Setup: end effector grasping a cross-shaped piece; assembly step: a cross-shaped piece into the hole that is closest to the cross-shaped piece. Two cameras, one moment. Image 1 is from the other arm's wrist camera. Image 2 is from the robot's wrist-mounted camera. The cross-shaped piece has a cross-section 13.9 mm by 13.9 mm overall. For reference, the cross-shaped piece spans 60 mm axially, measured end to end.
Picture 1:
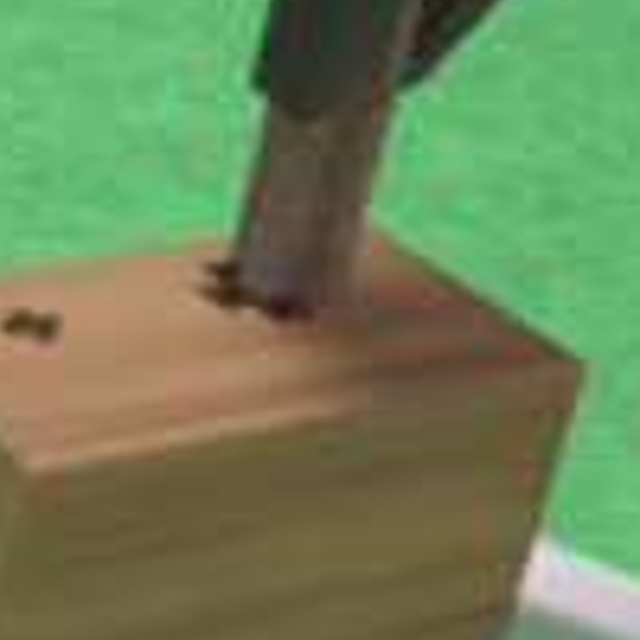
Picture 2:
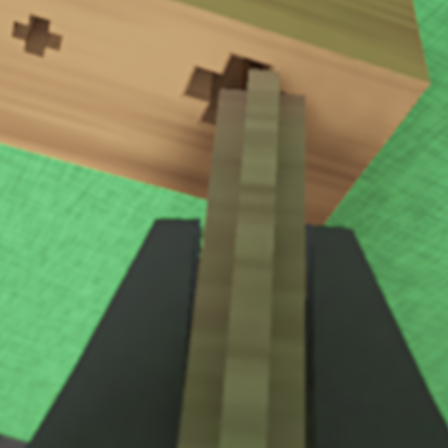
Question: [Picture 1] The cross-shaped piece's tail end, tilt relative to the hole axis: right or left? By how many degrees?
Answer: 1 deg right

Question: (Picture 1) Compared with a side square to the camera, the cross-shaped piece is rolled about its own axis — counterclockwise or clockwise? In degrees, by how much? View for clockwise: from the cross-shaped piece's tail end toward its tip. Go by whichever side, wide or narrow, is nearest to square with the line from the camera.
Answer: 28 deg clockwise

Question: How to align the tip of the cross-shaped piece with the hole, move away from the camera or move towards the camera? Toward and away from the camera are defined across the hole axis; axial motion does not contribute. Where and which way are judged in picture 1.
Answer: Towards

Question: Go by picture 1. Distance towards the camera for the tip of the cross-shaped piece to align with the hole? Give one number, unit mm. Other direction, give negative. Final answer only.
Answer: 3.6

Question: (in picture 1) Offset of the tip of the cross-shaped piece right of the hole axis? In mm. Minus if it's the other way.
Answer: 2.7

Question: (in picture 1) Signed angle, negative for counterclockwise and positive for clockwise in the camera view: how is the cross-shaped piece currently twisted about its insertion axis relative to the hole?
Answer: -17°

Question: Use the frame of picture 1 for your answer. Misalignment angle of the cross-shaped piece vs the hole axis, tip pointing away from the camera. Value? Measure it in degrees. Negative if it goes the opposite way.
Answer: 2

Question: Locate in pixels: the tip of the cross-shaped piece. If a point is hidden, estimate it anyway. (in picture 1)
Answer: x=285, y=277

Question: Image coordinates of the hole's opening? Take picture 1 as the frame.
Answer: x=259, y=288

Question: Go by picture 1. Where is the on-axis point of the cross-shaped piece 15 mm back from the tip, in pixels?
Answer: x=313, y=169

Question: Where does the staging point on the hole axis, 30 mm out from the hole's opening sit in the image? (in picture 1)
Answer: x=309, y=61

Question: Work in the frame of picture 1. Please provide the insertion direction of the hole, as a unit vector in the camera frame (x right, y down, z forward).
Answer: [-0.09, 0.89, 0.44]

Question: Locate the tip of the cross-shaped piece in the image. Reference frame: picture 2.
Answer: x=261, y=102

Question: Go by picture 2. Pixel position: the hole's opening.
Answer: x=234, y=96

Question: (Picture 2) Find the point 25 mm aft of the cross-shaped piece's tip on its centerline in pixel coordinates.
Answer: x=254, y=222

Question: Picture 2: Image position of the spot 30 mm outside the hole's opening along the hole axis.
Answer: x=222, y=239

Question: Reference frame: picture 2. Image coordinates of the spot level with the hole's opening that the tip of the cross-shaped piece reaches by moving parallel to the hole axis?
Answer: x=261, y=101

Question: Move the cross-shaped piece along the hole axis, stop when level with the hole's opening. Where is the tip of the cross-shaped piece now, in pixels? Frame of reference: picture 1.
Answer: x=284, y=280
